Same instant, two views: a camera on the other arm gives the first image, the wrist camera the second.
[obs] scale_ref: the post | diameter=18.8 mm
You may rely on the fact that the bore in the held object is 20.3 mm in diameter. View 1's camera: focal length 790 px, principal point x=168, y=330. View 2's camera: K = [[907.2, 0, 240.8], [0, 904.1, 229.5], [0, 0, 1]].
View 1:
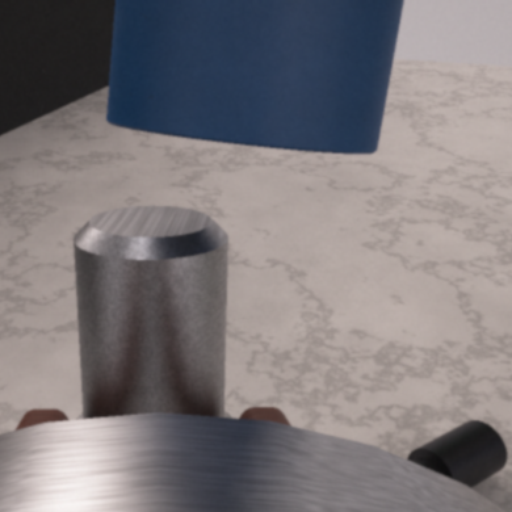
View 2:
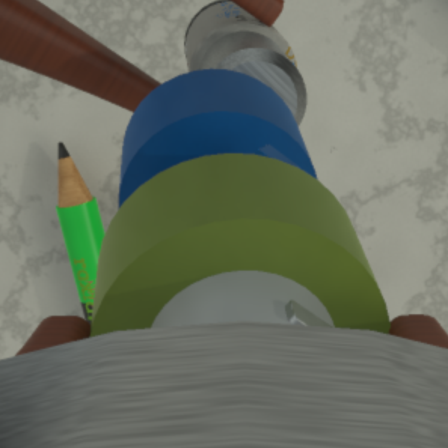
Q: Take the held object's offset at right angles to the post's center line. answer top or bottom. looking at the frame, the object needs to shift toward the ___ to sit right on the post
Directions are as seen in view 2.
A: top
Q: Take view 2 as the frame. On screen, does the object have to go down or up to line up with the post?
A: Up
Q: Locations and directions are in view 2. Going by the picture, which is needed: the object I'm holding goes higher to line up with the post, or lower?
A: higher
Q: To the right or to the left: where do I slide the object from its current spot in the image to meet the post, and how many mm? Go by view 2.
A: To the right, 8.3 mm
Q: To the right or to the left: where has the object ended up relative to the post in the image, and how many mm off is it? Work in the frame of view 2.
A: To the left, 8.3 mm
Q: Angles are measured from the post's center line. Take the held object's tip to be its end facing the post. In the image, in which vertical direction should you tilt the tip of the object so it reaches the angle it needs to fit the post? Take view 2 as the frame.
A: Down
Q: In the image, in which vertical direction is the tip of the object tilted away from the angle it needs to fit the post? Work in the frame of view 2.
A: Up
